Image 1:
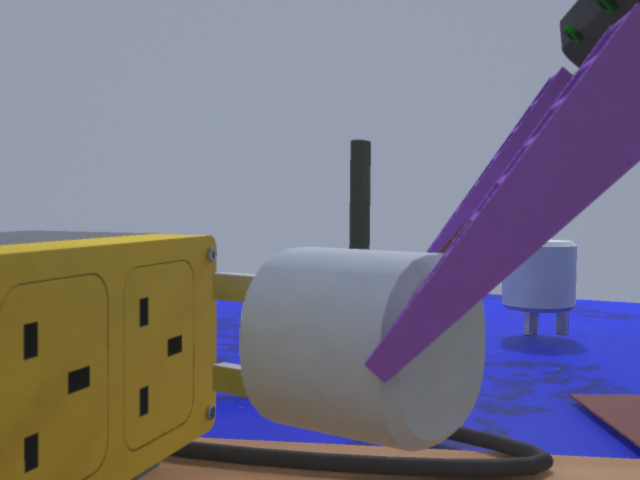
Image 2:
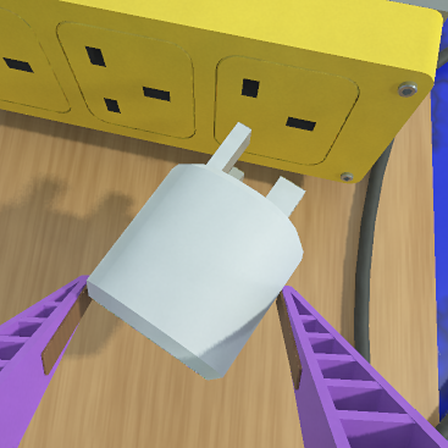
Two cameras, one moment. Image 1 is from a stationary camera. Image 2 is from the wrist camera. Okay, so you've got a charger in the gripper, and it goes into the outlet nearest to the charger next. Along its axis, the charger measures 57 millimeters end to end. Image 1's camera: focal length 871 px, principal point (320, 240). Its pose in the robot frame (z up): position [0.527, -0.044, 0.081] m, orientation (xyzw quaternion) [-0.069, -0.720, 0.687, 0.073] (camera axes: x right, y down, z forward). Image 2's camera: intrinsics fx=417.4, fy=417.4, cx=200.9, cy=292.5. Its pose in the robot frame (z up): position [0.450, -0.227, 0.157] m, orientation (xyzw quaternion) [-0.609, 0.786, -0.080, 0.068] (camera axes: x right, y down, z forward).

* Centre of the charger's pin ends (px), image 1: (243, 326)
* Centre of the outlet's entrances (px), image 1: (161, 350)
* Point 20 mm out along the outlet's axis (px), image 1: (234, 355)
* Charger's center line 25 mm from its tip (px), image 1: (323, 336)
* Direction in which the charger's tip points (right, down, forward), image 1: [-0.79, -0.03, 0.61]
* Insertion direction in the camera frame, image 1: [-0.96, -0.02, 0.28]
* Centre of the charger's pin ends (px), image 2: (269, 171)
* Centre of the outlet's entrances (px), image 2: (276, 119)
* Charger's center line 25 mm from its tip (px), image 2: (219, 241)
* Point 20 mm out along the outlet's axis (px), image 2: (263, 177)
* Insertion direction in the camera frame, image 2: [0.24, -0.95, 0.20]
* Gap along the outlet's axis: 21.9 mm
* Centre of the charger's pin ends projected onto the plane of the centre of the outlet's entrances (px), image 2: (285, 104)
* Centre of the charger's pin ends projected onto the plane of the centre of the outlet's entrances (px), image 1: (164, 321)
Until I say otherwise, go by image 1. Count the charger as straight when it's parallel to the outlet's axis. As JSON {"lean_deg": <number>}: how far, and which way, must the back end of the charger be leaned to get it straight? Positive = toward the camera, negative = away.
{"lean_deg": -21}
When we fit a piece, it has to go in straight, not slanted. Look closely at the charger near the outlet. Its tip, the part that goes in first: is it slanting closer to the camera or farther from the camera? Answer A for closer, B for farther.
B
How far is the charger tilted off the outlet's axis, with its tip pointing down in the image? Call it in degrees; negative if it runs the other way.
-3
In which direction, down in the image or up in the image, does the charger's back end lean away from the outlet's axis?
Down
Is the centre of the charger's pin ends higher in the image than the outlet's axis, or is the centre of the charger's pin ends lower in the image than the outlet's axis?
Higher
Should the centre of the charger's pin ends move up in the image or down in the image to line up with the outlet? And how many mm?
7.3 mm down
